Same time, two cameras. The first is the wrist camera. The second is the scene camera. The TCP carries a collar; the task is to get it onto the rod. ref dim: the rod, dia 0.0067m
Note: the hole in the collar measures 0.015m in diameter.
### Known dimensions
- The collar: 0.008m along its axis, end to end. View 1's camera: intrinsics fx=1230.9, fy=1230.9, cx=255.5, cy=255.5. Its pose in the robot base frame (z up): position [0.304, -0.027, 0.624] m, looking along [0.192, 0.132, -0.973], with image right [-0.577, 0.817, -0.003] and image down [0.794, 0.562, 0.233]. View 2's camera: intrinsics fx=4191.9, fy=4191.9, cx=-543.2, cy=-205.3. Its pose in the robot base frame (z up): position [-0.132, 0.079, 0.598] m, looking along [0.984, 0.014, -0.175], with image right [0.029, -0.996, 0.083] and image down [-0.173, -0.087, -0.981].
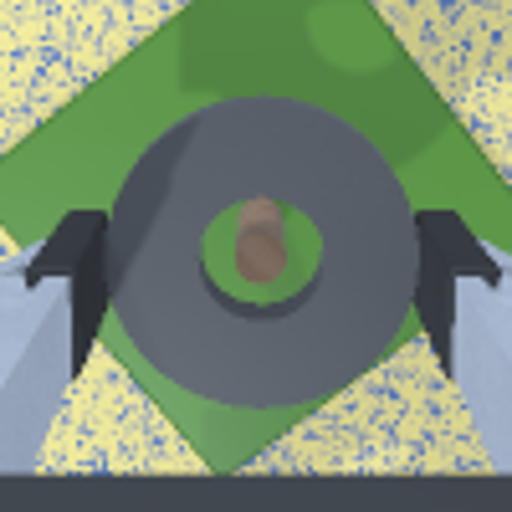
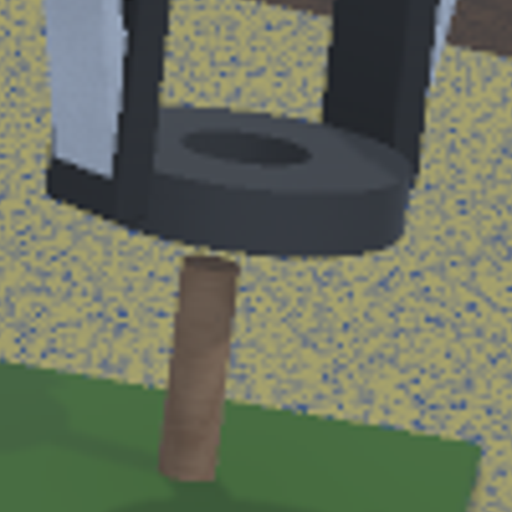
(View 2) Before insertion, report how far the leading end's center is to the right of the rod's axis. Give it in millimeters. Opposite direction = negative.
2.4
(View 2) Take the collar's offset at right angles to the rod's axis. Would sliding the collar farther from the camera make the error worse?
No
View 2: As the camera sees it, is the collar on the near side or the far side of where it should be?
the near side
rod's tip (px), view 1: (260, 259)
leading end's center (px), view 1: (261, 245)
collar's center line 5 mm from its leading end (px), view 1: (261, 255)
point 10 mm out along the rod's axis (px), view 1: (260, 278)
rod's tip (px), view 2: (210, 262)
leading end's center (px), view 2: (238, 211)
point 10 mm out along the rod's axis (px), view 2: (220, 178)
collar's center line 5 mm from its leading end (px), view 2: (243, 169)
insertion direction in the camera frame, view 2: [-0.08, 0.98, 0.18]
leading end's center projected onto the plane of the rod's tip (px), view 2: (231, 271)
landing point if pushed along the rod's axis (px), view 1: (261, 233)
